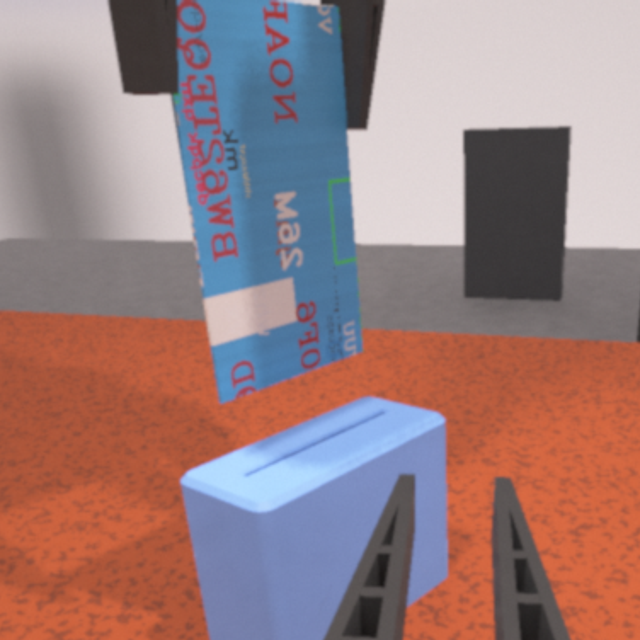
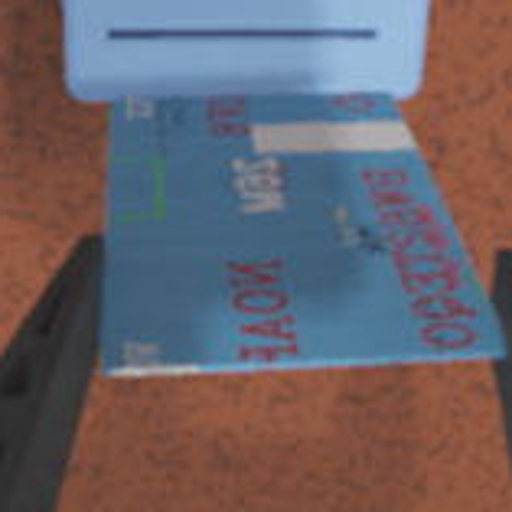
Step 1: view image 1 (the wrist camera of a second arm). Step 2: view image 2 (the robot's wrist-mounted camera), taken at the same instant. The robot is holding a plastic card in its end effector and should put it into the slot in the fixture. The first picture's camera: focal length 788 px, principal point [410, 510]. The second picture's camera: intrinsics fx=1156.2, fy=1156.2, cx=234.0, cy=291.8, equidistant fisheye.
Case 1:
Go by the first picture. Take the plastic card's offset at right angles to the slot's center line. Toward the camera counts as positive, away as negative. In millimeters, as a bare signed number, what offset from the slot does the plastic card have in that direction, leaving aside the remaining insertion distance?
-4.6
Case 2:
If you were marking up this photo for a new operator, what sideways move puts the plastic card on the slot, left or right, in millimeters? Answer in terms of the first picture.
Right, 4.6 mm
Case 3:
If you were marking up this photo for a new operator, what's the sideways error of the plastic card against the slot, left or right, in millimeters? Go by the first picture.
Left, 4.6 mm
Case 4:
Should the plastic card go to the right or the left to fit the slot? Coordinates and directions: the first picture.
It should go to the right.
